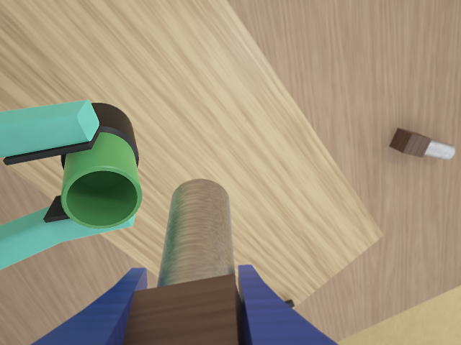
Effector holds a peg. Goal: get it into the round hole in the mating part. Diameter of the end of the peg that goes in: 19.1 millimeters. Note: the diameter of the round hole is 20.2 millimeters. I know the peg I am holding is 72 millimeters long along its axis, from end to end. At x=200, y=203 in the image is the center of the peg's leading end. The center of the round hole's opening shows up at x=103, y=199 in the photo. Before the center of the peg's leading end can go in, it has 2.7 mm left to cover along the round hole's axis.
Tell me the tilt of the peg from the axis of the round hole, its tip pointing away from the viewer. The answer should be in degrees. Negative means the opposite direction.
+2.5
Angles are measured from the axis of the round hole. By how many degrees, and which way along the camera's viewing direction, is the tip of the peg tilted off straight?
2.5° away from the camera
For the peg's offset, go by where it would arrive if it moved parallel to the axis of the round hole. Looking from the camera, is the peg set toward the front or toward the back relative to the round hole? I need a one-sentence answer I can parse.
It is set toward the back.
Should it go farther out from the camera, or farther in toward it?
Farther in toward the camera, 8.5 mm.
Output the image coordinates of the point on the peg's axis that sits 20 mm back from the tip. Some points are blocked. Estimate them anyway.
x=198, y=245
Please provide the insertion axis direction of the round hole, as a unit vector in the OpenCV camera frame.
[-0.31, -0.52, 0.80]
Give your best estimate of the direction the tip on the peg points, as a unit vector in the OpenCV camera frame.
[-0.04, -0.52, 0.85]
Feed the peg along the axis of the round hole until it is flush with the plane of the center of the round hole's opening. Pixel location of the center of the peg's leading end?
x=198, y=198
